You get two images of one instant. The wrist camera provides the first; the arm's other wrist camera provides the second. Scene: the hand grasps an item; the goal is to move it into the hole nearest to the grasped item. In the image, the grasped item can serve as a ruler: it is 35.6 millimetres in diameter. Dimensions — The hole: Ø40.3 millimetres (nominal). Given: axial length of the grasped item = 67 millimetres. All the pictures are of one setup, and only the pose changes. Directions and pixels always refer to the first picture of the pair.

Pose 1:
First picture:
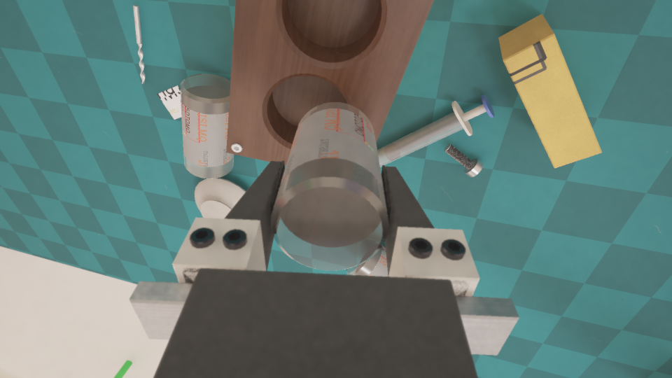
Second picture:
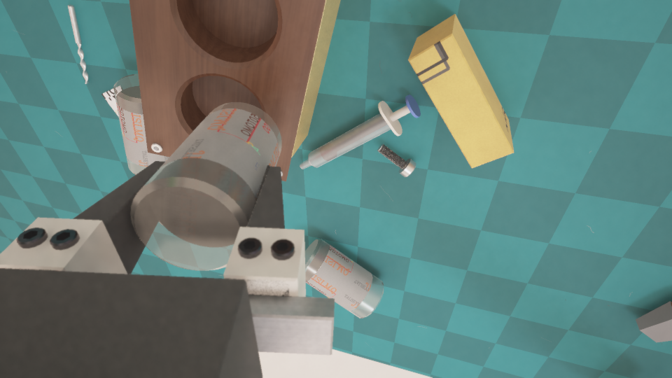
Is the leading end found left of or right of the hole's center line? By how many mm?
right, 14 mm
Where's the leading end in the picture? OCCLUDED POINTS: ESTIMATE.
(335, 138)
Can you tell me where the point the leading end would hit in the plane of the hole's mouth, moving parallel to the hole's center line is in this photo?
(336, 119)

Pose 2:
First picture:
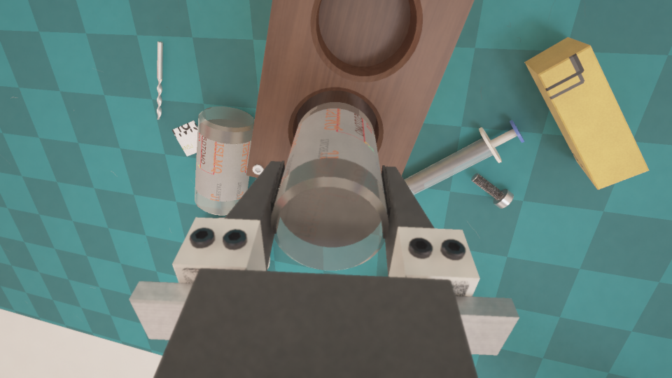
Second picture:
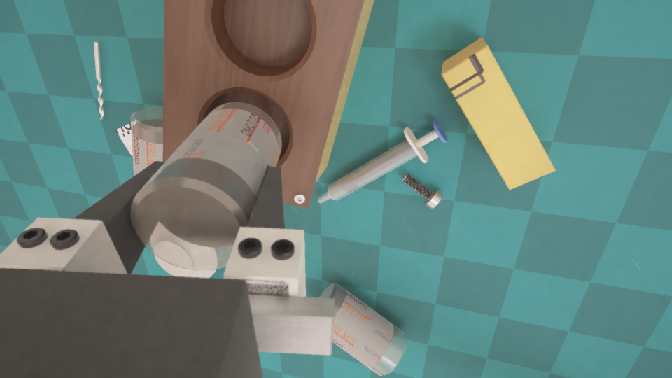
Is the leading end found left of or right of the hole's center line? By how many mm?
0 mm
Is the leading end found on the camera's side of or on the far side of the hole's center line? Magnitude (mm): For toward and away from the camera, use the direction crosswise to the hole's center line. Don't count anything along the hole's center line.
0 mm
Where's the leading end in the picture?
(335, 138)
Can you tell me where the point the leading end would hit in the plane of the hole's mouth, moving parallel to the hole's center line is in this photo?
(335, 134)

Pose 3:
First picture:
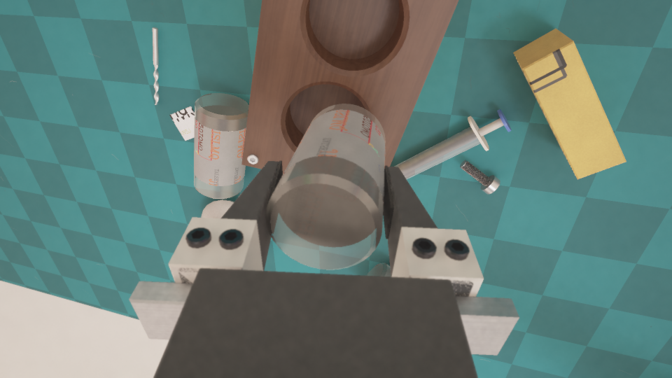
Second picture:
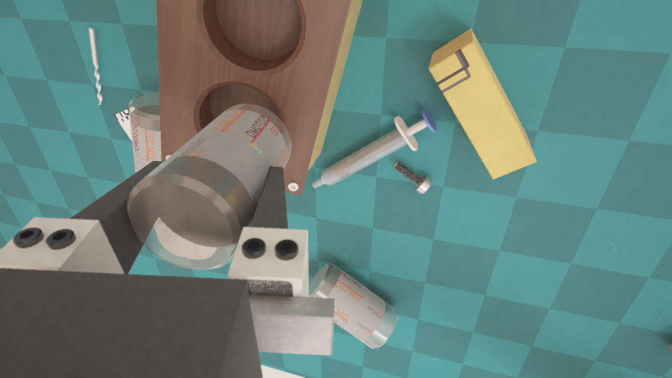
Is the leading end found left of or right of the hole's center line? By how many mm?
right, 10 mm
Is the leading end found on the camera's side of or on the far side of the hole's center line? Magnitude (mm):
0 mm
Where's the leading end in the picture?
(346, 140)
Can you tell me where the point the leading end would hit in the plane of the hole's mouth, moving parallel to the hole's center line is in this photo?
(346, 127)

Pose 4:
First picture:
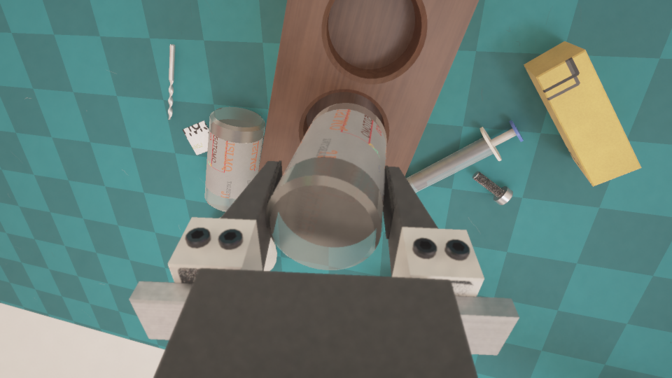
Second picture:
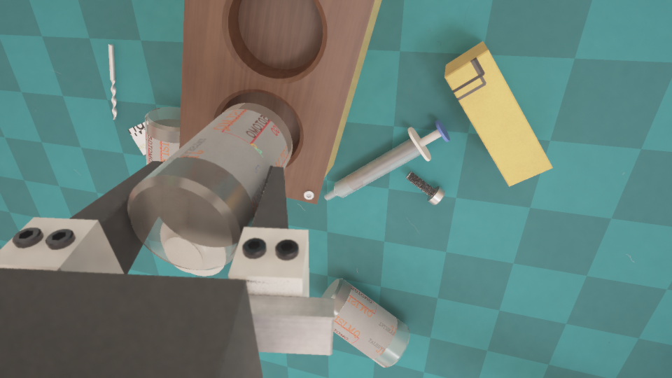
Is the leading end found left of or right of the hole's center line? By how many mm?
right, 2 mm
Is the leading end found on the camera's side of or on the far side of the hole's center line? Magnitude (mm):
camera's side, 3 mm
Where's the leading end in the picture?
(347, 139)
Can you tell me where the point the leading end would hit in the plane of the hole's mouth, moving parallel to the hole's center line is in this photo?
(347, 128)

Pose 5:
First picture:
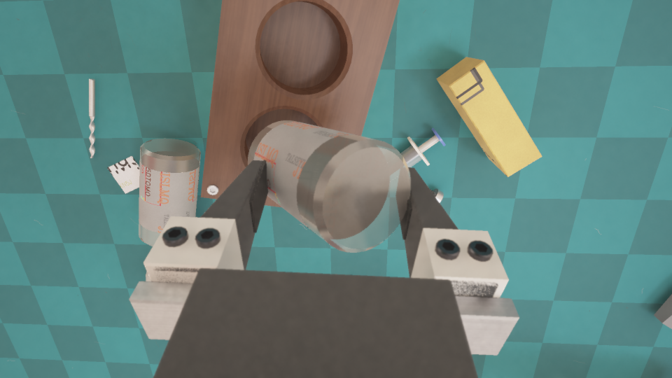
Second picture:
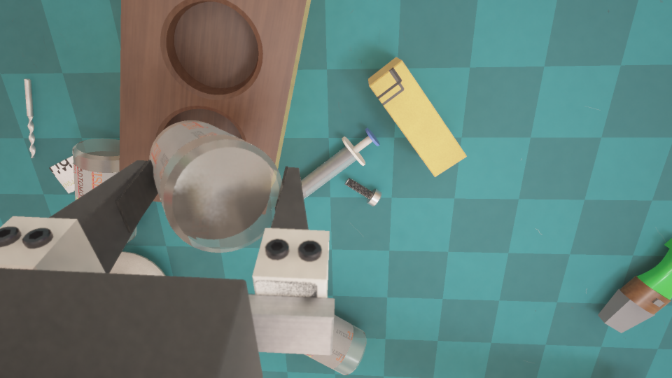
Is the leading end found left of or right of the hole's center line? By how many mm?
left, 1 mm
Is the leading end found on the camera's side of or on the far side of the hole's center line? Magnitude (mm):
camera's side, 3 mm
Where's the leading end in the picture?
(285, 159)
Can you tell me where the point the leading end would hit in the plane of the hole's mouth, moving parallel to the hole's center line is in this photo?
(282, 145)
